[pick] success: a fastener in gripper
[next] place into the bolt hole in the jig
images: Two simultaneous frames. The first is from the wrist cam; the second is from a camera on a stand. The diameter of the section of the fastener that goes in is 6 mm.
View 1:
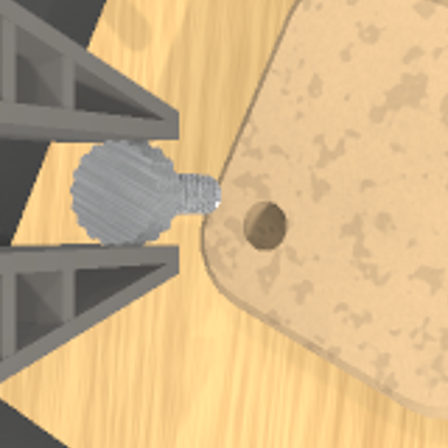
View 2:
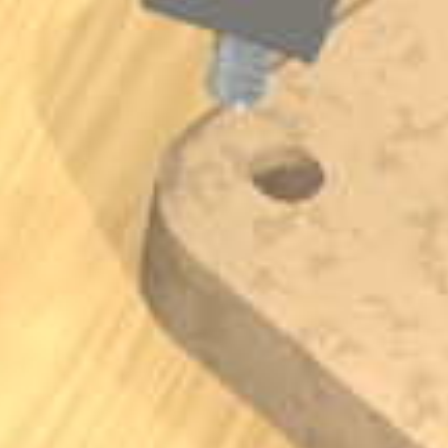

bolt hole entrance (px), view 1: (264, 226)
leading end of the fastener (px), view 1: (205, 194)
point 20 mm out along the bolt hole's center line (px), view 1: (194, 224)
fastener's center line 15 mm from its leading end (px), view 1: (150, 193)
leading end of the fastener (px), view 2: (234, 88)
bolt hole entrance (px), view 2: (286, 173)
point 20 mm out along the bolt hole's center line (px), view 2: (317, 46)
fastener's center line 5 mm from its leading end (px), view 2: (241, 57)
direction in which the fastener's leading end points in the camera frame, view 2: [0.00, 0.65, 0.76]
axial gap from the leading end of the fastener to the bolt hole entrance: 4.7 mm
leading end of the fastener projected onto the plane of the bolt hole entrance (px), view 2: (227, 117)
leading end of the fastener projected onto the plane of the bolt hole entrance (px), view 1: (221, 195)
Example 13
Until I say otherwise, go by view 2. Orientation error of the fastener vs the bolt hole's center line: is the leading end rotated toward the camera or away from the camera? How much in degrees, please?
1° away
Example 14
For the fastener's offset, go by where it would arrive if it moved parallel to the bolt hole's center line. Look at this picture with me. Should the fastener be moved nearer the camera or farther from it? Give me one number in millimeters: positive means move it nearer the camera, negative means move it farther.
+5.3 mm
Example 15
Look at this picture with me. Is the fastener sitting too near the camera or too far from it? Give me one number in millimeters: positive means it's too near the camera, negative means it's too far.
-5.3 mm
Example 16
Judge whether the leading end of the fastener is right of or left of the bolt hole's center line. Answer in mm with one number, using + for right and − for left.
-6.9
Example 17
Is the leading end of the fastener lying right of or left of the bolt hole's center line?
left
